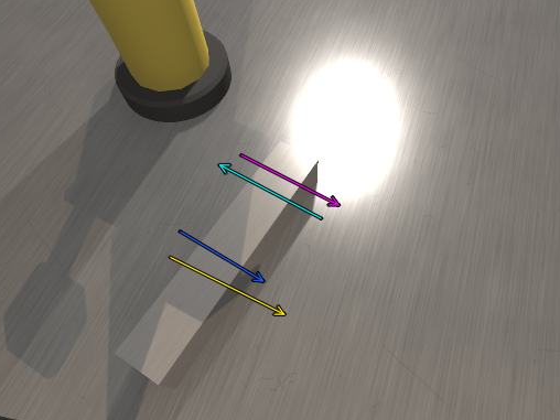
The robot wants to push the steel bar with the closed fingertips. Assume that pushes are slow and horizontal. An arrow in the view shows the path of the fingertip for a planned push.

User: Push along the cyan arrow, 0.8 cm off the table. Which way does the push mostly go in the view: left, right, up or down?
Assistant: left

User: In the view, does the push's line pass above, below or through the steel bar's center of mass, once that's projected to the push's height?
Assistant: Above it

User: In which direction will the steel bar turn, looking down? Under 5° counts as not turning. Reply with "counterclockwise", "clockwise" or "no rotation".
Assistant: counterclockwise
